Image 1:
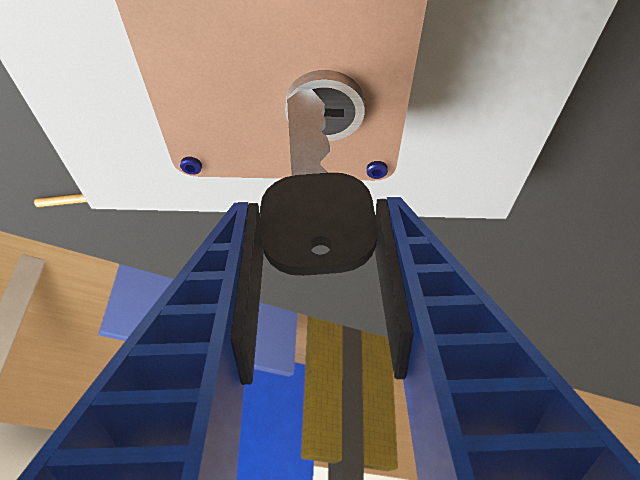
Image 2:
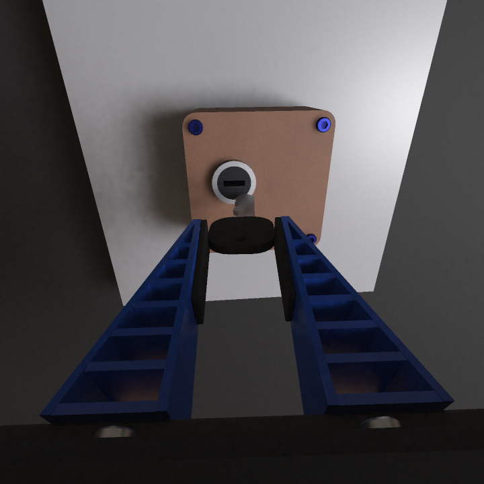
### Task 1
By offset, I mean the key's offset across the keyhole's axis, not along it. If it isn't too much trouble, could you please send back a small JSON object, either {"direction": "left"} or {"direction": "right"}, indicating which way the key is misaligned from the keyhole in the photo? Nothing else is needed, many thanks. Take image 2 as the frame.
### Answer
{"direction": "right"}
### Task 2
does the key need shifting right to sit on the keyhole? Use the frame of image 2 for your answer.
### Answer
no
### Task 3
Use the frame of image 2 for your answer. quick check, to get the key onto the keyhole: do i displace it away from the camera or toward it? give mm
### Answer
toward the camera, 7 mm
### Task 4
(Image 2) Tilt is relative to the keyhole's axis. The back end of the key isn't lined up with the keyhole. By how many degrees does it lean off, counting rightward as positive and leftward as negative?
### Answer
-6.0°
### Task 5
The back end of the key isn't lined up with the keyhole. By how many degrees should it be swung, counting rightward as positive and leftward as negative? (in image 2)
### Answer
+6.0°
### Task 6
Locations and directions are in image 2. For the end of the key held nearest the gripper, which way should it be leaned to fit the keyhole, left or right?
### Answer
right
